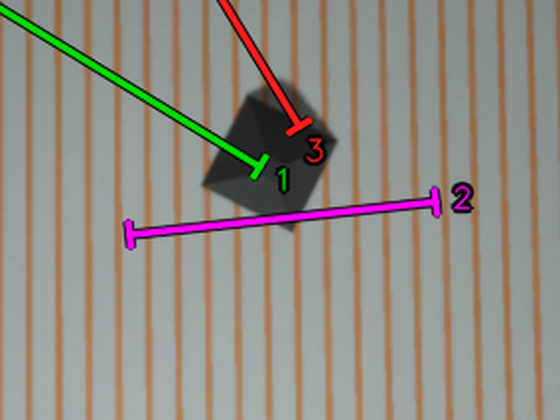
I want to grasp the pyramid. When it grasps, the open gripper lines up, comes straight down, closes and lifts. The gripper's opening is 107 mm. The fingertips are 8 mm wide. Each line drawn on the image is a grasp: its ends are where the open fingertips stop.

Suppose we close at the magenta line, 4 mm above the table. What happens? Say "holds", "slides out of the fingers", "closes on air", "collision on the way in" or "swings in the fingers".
slides out of the fingers
